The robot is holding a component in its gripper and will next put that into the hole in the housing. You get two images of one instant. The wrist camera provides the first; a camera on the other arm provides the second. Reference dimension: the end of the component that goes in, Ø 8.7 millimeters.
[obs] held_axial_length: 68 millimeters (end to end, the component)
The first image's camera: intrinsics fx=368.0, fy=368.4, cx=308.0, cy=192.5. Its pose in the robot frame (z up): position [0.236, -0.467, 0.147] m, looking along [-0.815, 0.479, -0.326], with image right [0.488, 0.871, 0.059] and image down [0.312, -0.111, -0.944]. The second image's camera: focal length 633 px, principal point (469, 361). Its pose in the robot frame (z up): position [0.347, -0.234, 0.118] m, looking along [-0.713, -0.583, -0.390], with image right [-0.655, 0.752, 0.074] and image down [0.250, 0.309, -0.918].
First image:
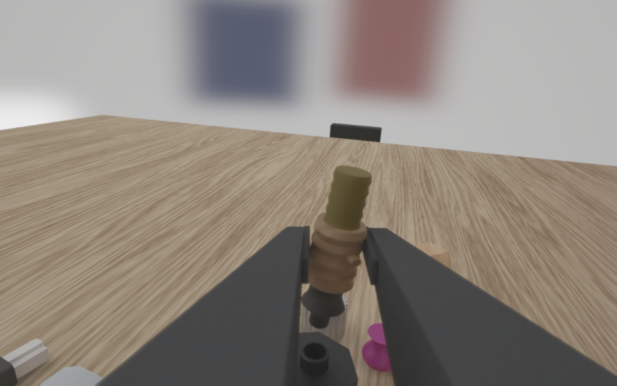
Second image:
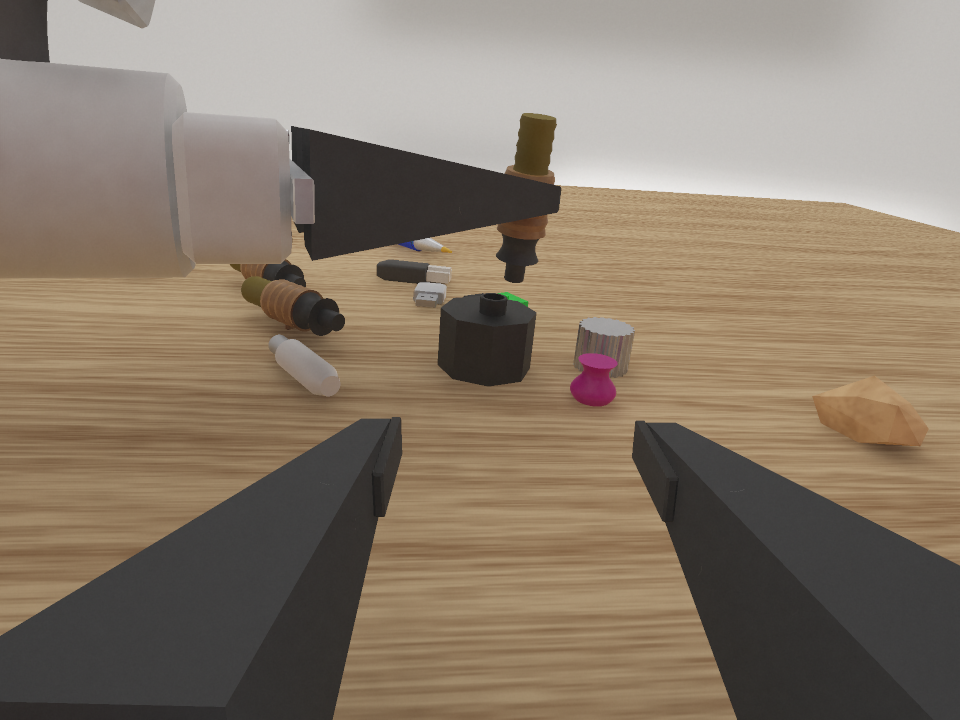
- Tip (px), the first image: (318, 322)
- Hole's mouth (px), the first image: (314, 351)
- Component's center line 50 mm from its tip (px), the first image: (343, 216)
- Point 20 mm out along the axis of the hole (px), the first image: (318, 310)
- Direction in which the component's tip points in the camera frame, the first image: [-0.18, 0.93, 0.33]
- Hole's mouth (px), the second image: (493, 296)
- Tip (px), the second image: (513, 279)
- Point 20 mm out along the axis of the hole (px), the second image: (498, 252)
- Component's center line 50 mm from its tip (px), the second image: (531, 164)
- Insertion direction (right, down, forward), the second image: [-0.07, 0.92, 0.39]
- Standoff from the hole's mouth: 8 mm
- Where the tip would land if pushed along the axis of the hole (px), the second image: (511, 296)
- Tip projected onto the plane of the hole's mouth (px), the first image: (317, 337)
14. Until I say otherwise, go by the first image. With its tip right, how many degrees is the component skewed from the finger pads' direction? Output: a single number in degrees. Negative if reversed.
-10
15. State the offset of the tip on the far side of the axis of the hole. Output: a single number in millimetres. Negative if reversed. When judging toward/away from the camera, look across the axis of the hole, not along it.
8
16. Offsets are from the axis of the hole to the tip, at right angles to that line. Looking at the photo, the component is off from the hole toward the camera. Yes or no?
No
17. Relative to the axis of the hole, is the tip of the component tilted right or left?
Left
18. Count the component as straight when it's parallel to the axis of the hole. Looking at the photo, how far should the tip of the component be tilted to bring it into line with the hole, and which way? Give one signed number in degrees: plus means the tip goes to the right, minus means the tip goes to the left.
7°
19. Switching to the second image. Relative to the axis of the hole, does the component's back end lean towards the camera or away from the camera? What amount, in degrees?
Towards, 7°
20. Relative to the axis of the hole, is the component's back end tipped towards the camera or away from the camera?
Towards
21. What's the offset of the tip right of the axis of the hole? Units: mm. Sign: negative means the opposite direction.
8
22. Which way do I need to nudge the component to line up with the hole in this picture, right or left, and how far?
Left, 8 mm
